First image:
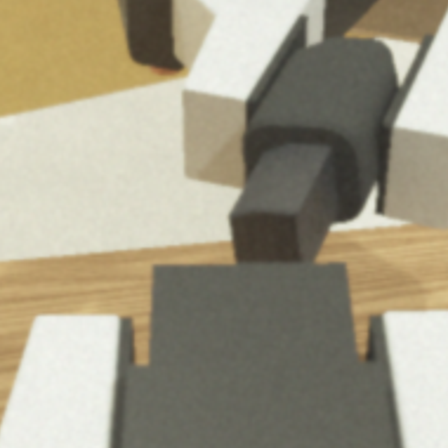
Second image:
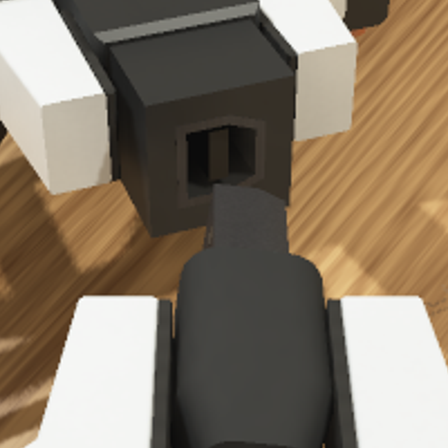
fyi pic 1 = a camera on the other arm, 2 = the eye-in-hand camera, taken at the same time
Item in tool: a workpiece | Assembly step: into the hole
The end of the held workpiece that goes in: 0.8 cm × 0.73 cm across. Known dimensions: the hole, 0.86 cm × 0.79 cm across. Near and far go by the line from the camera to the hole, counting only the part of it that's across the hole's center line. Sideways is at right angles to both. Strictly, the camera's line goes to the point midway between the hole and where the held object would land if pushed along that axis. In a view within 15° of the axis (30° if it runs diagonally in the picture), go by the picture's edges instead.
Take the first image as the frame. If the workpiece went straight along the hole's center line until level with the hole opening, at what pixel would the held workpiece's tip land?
(270, 327)

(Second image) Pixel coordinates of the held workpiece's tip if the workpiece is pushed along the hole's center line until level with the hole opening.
(204, 154)

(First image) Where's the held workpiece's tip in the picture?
(265, 243)

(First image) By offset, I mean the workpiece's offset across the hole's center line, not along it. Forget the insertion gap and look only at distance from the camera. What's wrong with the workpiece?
Too close to the camera.

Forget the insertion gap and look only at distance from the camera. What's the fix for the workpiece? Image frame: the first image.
Move it away from the camera.

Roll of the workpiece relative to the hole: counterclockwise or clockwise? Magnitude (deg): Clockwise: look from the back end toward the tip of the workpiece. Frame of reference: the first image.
8.1 degrees clockwise

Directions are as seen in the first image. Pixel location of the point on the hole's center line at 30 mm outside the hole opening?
(240, 147)

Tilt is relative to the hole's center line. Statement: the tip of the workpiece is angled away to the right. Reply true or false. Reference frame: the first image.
false

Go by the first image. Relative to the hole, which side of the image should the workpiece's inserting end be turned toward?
Right

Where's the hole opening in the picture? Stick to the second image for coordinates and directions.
(221, 159)

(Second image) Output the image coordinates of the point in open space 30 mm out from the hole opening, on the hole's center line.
(337, 336)

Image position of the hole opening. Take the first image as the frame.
(248, 337)

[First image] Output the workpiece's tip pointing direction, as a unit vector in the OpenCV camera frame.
[-0.36, 0.63, -0.69]

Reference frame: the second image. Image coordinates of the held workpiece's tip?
(244, 217)

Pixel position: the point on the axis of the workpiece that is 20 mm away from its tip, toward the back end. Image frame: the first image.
(323, 134)

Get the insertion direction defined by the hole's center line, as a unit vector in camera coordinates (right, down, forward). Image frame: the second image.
[-0.30, -0.60, 0.74]

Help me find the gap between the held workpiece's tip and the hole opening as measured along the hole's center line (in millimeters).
12

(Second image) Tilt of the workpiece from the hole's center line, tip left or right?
Right
